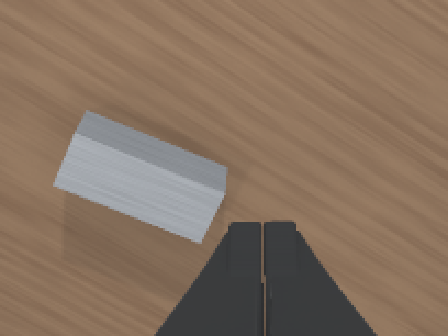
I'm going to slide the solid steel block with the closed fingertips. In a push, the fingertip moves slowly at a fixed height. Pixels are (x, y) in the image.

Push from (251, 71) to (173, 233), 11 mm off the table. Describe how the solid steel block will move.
It slides, and turns clockwise by about 55° (seen from above).
